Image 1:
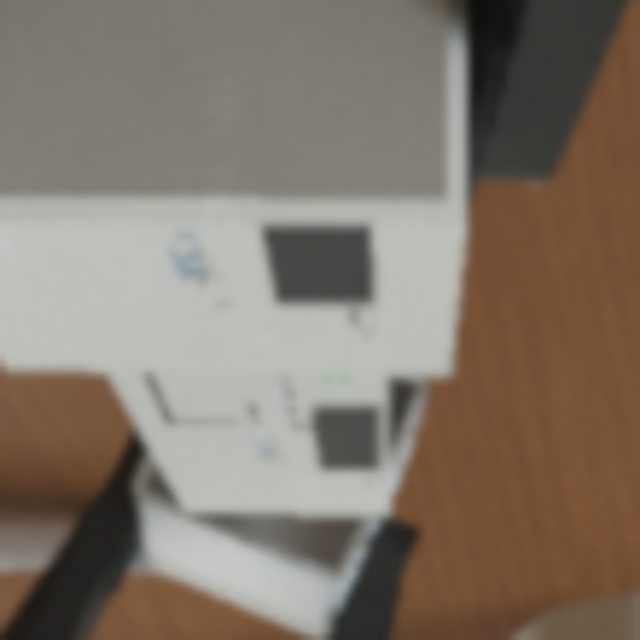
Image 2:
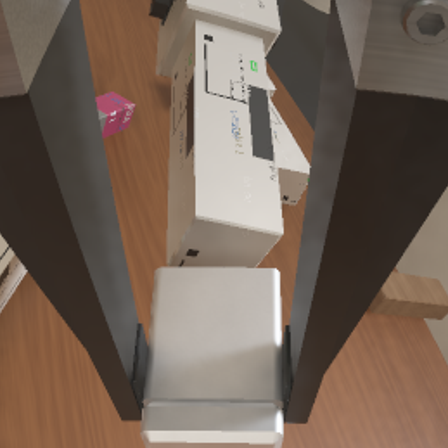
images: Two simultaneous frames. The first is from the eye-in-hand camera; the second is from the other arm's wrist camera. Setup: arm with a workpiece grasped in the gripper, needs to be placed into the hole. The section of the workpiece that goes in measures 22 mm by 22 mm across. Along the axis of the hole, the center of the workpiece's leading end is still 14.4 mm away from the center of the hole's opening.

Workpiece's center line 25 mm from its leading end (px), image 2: (220, 175)
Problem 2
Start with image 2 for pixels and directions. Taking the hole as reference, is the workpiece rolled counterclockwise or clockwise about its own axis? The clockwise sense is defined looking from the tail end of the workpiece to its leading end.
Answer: Counterclockwise
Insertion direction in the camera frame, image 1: [-0.06, 0.33, 0.94]
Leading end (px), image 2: (223, 251)
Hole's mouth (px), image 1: (282, 436)
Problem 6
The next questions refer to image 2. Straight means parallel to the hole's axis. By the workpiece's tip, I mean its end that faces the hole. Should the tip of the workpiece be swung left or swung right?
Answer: It should be swung left.
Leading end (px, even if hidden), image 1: (289, 415)
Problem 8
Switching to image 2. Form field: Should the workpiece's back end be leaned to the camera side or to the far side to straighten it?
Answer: The back end should be leaned 4° to the far side.
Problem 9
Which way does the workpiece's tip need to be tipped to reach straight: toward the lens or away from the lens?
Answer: Toward the lens, by 4°.
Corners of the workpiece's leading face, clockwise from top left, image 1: (197, 321), (386, 324), (383, 510), (190, 507)
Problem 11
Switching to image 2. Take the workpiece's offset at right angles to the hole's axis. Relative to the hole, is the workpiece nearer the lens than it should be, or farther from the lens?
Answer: Nearer
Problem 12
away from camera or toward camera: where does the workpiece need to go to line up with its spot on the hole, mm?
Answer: away from camera, 1 mm
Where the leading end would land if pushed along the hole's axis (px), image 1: (285, 449)
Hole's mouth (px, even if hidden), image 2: (218, 302)
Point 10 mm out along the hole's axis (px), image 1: (285, 413)
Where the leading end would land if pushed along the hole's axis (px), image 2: (221, 299)
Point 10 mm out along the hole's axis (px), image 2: (219, 268)
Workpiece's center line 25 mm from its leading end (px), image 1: (276, 358)
